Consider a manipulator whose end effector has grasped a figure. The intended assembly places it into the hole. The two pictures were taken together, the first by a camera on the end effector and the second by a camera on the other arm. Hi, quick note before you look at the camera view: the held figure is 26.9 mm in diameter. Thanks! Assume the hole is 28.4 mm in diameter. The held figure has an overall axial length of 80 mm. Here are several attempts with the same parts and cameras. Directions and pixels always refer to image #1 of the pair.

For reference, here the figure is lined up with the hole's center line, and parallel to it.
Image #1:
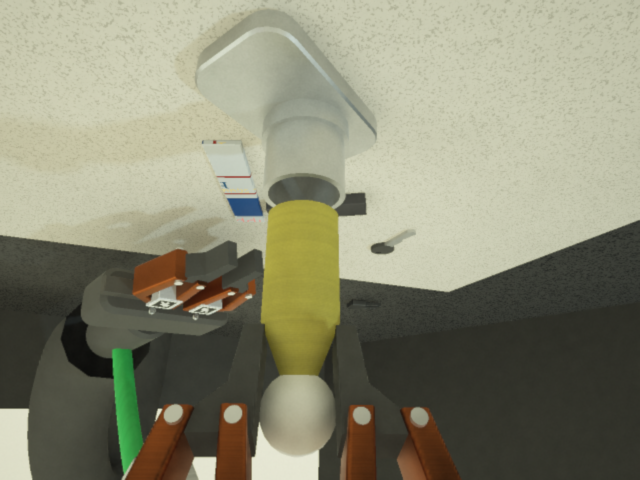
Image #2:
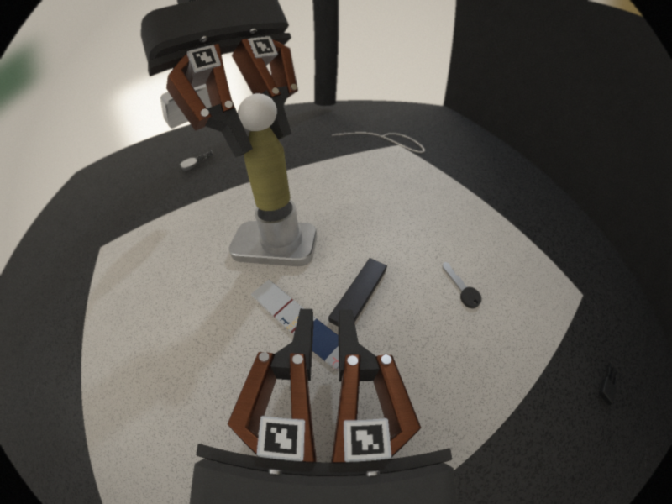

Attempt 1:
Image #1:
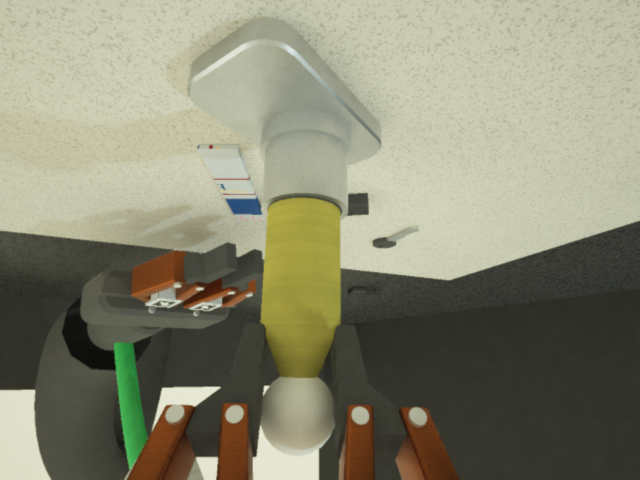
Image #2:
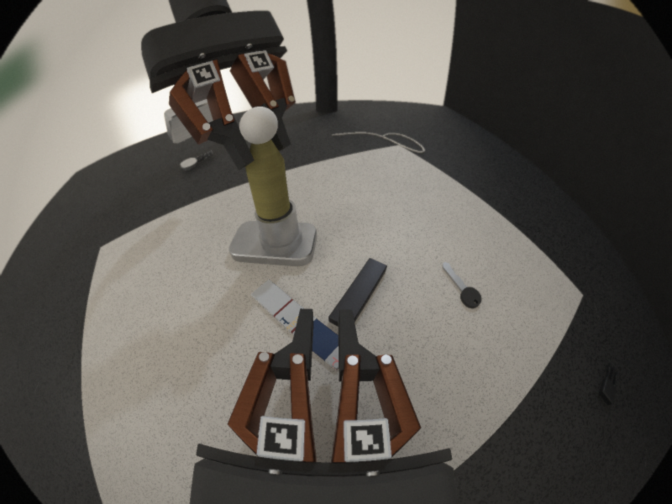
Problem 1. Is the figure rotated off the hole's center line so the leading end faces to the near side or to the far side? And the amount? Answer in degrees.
2.2° to the near side
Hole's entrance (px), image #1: (304, 212)

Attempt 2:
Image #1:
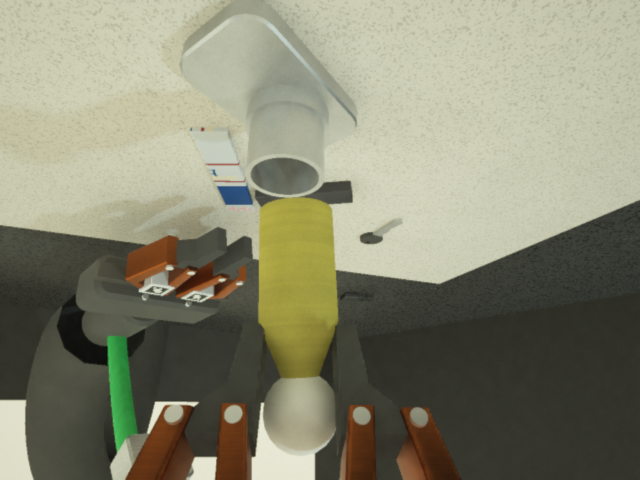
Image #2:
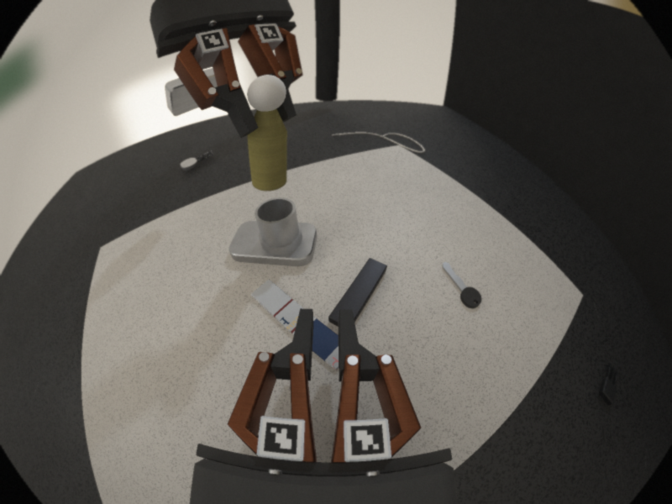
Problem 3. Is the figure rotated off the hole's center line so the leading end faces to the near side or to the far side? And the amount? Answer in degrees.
6.7° to the near side
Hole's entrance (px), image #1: (285, 177)
